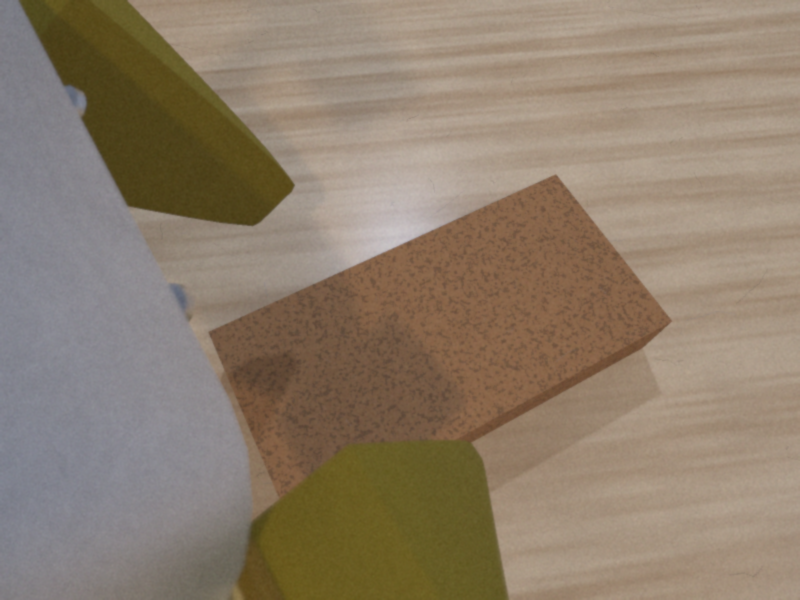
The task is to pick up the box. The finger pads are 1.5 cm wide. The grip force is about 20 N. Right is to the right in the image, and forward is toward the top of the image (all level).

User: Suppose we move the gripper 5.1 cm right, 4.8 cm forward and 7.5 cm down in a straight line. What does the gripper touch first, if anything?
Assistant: The box
